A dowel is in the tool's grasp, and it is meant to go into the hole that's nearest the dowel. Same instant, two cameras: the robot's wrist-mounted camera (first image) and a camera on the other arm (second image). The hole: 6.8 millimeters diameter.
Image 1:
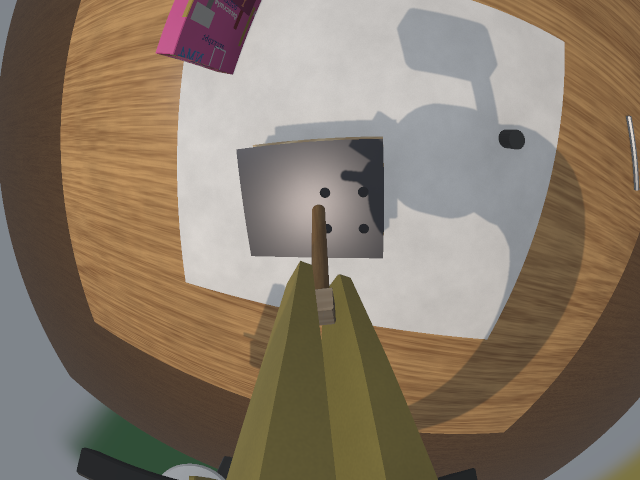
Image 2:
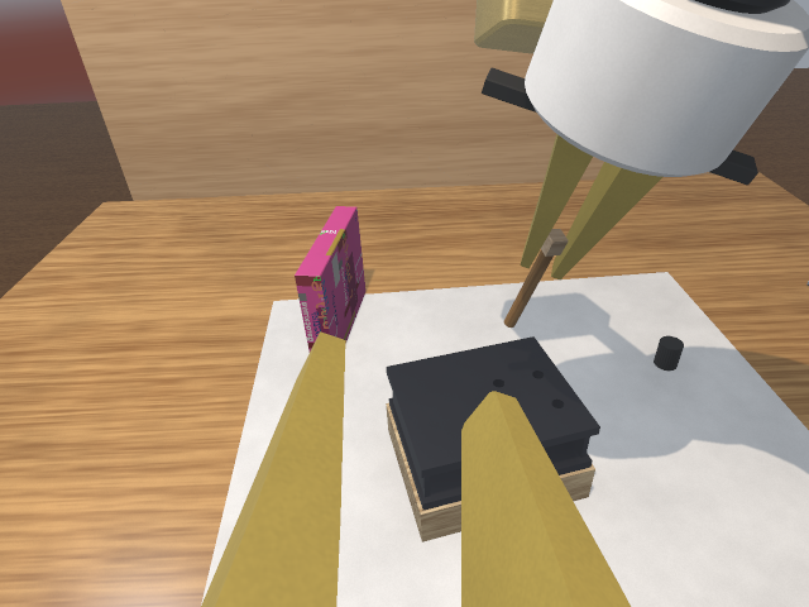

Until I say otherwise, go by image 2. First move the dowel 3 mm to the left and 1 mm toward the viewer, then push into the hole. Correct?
Not yet. Tilt the dowel's tail end 16° to the left and 12° away from the viewer, pivoting on its tip. Then make that move, and guide it straight in.
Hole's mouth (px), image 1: [324, 192]
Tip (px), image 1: [318, 210]
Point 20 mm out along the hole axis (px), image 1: [319, 199]
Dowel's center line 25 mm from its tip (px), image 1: [319, 242]
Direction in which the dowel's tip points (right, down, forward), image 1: [-0.01, -0.62, 0.79]
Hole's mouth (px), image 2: [498, 383]
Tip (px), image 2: [509, 323]
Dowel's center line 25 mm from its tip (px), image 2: [526, 291]
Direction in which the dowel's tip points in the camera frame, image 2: [-0.19, 0.64, 0.75]
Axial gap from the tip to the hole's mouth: 42 mm
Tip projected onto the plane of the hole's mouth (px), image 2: [504, 382]
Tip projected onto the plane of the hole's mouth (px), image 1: [330, 192]
